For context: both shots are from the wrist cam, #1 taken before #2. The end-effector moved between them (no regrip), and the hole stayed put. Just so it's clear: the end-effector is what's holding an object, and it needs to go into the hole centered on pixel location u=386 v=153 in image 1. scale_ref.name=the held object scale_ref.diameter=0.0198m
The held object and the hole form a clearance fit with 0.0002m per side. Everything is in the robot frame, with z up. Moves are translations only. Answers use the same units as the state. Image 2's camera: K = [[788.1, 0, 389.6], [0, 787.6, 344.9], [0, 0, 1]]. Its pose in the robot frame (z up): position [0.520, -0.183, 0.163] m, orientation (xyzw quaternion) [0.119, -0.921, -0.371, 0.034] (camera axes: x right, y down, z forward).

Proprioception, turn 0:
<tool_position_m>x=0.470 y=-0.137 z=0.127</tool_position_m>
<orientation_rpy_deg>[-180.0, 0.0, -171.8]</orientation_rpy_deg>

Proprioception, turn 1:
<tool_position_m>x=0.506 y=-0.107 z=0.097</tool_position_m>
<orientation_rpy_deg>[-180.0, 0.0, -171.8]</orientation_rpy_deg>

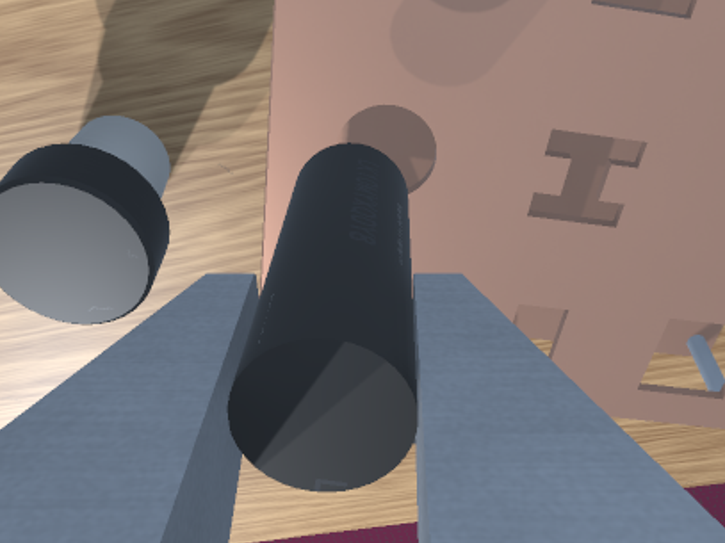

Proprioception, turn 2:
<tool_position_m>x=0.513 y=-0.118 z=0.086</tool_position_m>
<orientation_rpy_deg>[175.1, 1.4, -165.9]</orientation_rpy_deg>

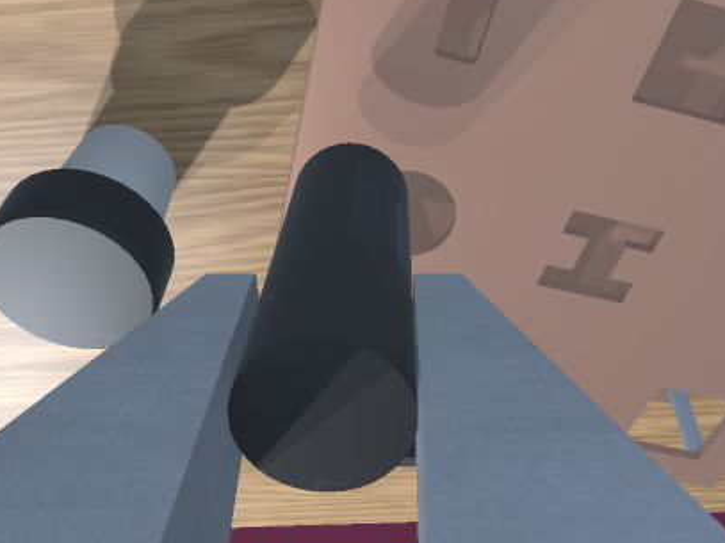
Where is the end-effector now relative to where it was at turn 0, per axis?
x=0.043 y=0.019 z=-0.041
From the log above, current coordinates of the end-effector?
x=0.513 y=-0.118 z=0.086
